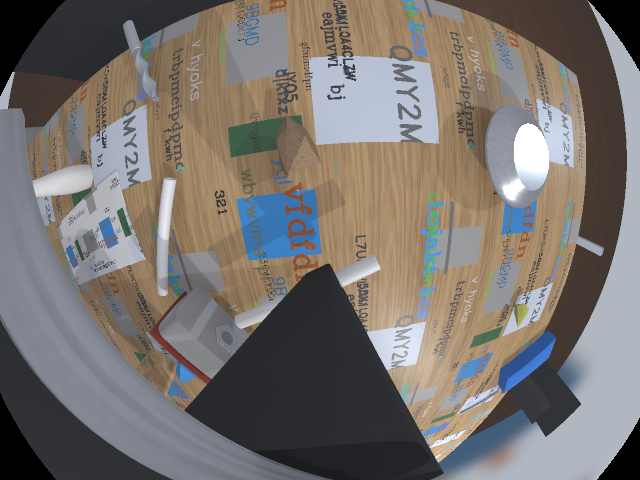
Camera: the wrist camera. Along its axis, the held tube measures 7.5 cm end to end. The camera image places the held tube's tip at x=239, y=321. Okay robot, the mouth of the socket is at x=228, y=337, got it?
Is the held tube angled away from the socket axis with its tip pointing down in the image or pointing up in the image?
Up
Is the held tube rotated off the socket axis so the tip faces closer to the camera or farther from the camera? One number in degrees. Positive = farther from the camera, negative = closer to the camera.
-3
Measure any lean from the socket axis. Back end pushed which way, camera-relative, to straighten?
Toward the camera.
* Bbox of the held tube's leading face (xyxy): [234, 314, 244, 328]
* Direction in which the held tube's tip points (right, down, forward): [-0.89, 0.43, 0.12]
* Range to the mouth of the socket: 12.8 cm
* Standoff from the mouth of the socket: 13 mm
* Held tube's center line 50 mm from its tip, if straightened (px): x=318, y=272
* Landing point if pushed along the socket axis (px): x=224, y=330
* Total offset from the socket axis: 4 mm
